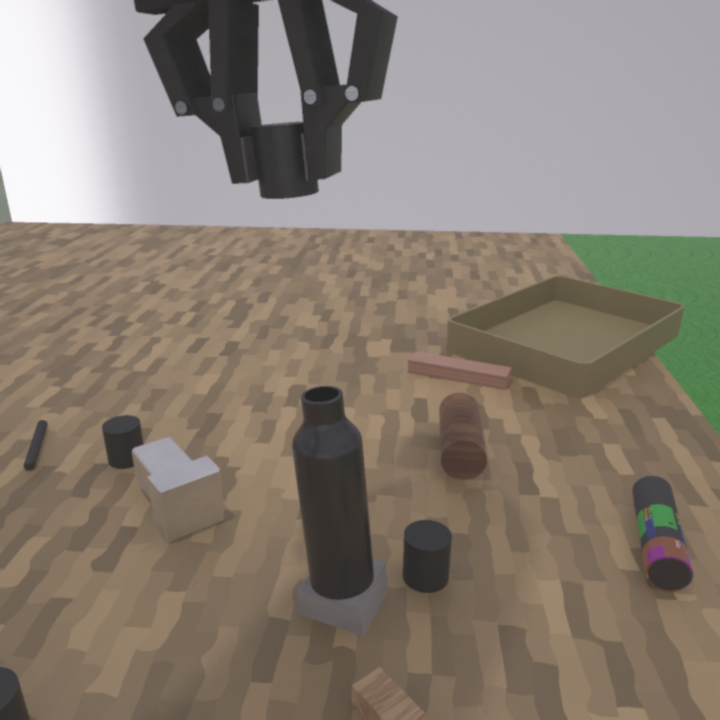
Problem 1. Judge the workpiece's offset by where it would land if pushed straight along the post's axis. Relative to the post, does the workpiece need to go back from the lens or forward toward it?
Forward toward the lens, 18.3 mm.

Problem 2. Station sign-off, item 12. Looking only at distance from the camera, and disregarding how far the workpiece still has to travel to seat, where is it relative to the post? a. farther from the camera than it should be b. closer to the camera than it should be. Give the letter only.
a

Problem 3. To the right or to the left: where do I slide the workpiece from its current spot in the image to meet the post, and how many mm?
To the right, 3.6 mm

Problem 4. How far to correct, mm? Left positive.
-3.6 mm
